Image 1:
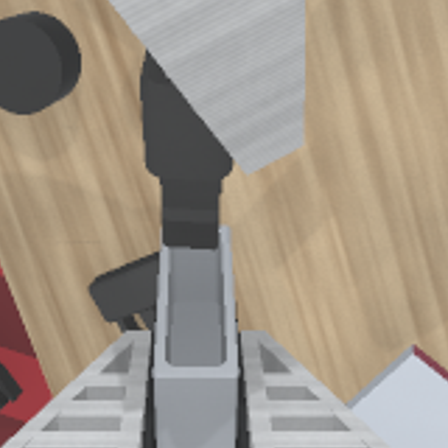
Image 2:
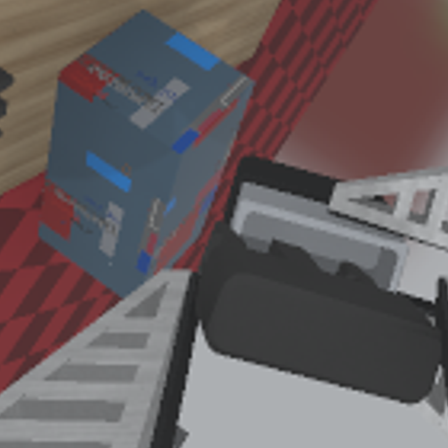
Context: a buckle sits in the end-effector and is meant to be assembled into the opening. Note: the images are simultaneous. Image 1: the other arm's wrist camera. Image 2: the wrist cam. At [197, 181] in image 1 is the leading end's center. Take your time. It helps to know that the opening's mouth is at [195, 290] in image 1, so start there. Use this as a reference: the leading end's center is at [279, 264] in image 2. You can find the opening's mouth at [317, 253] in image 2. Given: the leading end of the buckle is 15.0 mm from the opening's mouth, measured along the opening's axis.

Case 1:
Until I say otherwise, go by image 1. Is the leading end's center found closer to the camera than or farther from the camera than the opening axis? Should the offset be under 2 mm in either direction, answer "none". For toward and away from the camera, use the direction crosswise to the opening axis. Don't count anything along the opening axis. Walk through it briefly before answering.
Image 1: leading end at [197, 181], opening at [195, 290]
Image 2: leading end at [279, 264], opening at [317, 253]
Let g be the gap along the axis, d the offset away from image 1's camera, and s the offset to the right in image 1
s ≈ 0.2 mm
In image 1 it looks 15.9 mm out along the axis: 0.71 g + 0.7 d = 15.9
In image 2 it looks -6.3 mm across the axis (right is positive): -0.86 d + 0.51 s = -6.3
Solving: g = 15.1 mm, d = 7.4 mm
=> Farther
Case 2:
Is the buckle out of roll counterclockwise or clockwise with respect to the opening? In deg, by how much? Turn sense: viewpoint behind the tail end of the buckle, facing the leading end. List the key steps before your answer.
Across its leading end, its midline runs from [172, 179] to [222, 182]
Matched to the opening, that would run from [171, 181] to [222, 181]
So it's rolled about 5° clockwise
=> 5° clockwise
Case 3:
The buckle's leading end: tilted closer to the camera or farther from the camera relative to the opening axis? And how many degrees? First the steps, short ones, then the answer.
Leading end at [197, 181]
10 mm back along its center line: [197, 132]
If it were straight, that would be at [197, 123]
The difference has a component of 7.7 px closer to the camera
At about 3.81 px/mm, that's 7.7 / 3.81 = 2.0 mm
Its tail end leans asin(2.0 / 10) = 12° that way, so its leading end points farther from the camera
=> 12° farther
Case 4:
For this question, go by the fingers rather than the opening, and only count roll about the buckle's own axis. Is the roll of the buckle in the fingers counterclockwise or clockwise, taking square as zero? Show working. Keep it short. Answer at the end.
Across its leading end, its midline runs from [172, 179] to [222, 182]
Square in the fingers, that would run from [172, 186] to [221, 175]
So it's rolled about 20° clockwise
=> Clockwise
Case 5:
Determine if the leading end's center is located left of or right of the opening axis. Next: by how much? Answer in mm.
0.2 mm right
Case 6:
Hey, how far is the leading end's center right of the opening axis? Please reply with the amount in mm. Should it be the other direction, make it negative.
0.2
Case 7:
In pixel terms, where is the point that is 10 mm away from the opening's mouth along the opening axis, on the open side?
[195, 239]
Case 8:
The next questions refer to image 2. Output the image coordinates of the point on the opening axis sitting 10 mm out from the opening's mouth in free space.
[321, 269]
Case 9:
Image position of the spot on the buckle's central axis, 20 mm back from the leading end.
[311, 311]
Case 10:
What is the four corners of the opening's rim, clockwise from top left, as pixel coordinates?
[247, 209], [400, 251], [386, 296], [233, 255]
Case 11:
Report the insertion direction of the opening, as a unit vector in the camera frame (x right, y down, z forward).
[-0.07, -0.04, 1.00]
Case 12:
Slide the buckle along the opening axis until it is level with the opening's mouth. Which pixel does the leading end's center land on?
[277, 241]
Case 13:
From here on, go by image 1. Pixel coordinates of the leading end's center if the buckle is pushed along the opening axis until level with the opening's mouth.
[197, 257]
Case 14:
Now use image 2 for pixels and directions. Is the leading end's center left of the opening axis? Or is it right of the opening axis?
Left
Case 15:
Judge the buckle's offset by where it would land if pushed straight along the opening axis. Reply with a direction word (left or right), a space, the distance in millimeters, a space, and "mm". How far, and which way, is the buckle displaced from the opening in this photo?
left 7.1 mm
